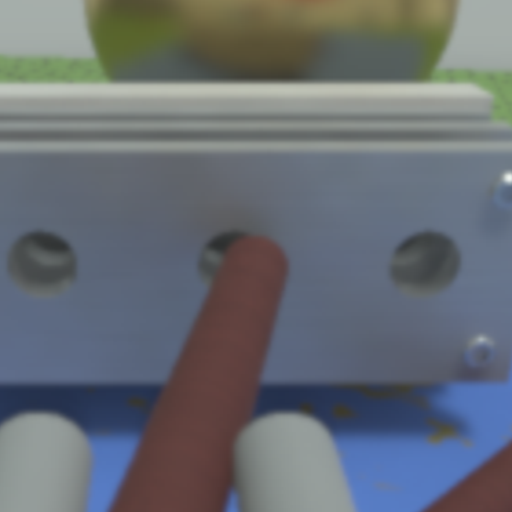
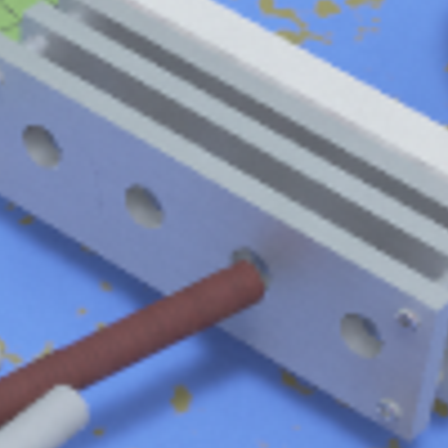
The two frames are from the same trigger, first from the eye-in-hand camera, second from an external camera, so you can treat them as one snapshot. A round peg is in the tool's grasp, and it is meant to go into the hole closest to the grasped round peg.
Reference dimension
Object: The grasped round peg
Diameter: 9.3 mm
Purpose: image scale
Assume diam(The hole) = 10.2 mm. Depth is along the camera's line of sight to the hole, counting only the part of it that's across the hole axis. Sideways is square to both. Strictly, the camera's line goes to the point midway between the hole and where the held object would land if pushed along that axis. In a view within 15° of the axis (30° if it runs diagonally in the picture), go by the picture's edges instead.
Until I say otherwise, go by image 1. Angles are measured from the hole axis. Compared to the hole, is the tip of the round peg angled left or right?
Right.

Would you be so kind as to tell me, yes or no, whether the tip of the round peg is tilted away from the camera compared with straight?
Yes

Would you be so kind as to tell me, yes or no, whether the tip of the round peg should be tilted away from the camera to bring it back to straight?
No

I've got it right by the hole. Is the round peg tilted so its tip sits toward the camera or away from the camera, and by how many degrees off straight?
Tip away from the camera, 3°

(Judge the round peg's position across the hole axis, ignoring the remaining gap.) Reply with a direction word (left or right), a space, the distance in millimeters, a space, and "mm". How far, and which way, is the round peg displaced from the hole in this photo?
right 2.9 mm
